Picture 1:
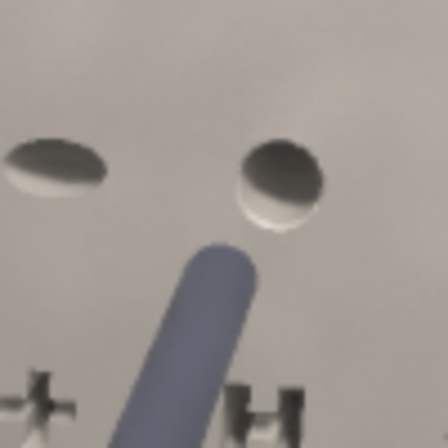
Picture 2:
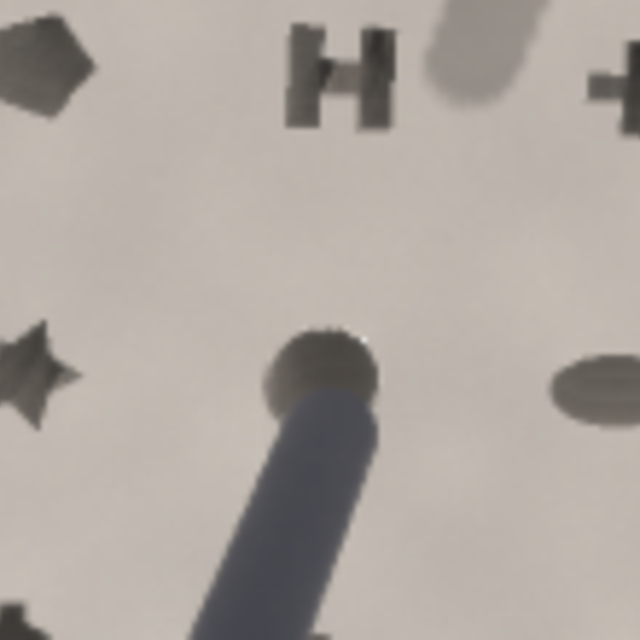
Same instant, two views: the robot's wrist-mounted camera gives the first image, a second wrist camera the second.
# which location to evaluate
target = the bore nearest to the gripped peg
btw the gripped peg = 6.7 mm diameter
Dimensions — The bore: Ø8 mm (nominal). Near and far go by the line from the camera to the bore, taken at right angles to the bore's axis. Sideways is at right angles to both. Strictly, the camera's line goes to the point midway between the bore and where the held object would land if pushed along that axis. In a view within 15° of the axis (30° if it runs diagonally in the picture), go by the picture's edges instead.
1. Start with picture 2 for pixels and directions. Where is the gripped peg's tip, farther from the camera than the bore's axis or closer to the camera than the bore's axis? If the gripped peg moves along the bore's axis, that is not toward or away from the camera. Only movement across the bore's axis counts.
Closer
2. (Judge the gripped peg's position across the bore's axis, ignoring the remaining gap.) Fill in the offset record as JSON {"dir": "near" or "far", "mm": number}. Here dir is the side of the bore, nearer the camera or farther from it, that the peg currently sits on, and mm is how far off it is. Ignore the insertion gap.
{"dir": "near", "mm": 3.7}
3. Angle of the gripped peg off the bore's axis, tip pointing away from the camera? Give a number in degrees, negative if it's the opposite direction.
+1
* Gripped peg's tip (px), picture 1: (219, 281)
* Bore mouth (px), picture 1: (279, 184)
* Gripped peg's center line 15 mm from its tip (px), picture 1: (169, 410)
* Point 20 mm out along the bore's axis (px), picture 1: (217, 325)
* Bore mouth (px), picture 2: (322, 382)
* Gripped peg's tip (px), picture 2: (329, 436)
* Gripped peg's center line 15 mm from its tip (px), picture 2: (262, 606)
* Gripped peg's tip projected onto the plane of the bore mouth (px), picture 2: (361, 342)
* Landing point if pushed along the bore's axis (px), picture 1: (249, 215)
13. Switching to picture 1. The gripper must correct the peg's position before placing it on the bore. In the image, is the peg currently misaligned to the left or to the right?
To the left
